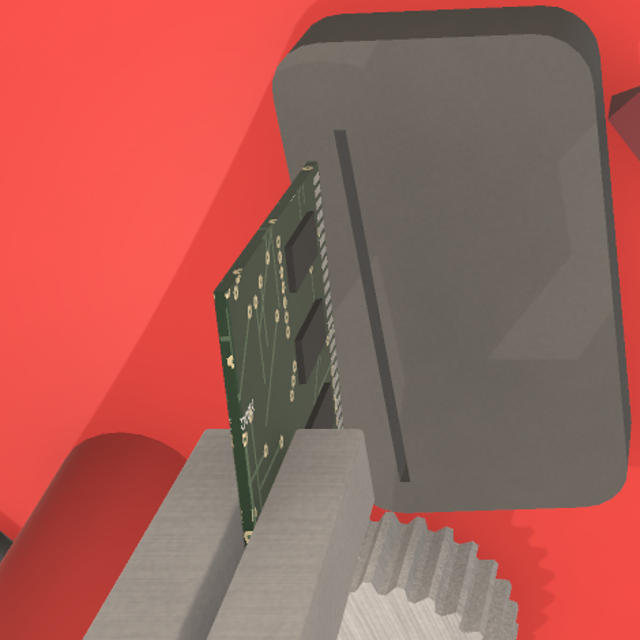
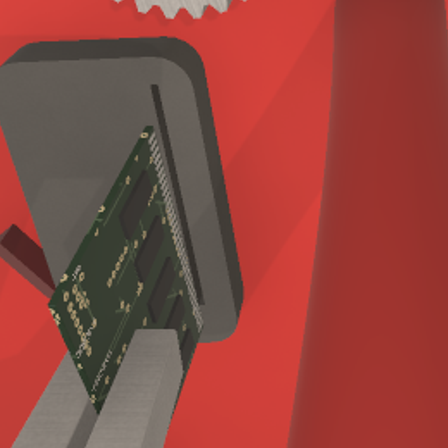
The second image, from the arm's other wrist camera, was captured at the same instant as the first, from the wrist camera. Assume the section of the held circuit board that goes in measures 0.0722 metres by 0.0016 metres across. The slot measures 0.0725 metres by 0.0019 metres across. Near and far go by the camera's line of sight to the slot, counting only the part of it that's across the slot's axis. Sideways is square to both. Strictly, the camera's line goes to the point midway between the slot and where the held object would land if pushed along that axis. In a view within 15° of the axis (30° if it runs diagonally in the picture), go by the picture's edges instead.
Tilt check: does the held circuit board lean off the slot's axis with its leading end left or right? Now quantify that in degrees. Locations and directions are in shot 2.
right, 1°
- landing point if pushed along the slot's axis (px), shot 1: (356, 320)
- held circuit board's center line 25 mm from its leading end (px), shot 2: (145, 315)
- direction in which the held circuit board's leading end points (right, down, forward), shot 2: [0.09, -0.63, 0.77]
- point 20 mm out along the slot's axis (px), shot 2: (161, 250)
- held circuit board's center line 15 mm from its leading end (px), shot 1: (314, 418)

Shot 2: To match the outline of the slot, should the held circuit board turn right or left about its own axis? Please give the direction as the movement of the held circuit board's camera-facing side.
left

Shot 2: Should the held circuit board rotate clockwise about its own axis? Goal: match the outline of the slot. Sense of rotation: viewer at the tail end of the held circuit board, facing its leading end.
no

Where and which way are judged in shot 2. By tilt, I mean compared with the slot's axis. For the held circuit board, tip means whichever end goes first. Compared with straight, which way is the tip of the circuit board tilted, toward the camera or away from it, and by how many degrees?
Toward the camera, 11°
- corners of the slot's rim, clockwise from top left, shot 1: (334, 136), (346, 136), (409, 476), (399, 477)
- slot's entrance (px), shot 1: (374, 318)
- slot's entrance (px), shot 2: (180, 204)

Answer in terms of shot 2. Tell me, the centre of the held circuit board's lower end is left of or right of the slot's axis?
right

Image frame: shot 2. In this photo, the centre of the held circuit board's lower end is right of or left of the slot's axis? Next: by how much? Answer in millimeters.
right, 2.7 mm
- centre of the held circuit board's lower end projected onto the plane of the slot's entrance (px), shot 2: (191, 203)
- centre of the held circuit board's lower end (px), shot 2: (178, 236)

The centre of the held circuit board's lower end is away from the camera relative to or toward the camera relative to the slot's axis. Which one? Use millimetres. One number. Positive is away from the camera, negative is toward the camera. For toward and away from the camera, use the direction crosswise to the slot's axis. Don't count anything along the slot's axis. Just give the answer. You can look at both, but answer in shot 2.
-1.7
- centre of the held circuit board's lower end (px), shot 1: (333, 372)

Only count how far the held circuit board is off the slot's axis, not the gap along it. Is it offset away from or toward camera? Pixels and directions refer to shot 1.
Away

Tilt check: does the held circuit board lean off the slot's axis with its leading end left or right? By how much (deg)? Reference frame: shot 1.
left, 1°
